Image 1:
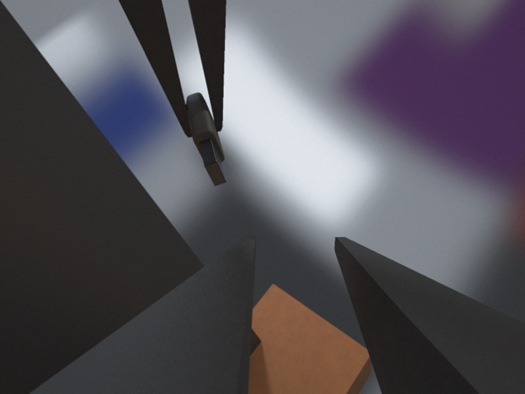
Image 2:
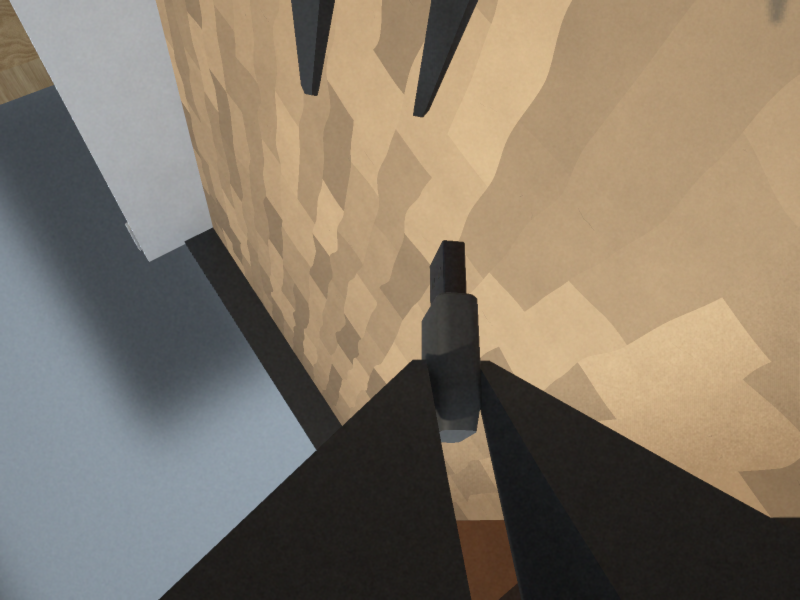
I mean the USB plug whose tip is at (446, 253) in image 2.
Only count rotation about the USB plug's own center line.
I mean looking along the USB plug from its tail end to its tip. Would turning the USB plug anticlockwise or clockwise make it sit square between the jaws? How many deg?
Anticlockwise, 9.8°

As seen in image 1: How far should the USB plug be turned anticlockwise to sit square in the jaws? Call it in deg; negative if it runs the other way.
-9.8

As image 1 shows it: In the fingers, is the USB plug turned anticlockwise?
Yes

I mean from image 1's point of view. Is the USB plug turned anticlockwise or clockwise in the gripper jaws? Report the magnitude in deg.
Anticlockwise, 9.8°
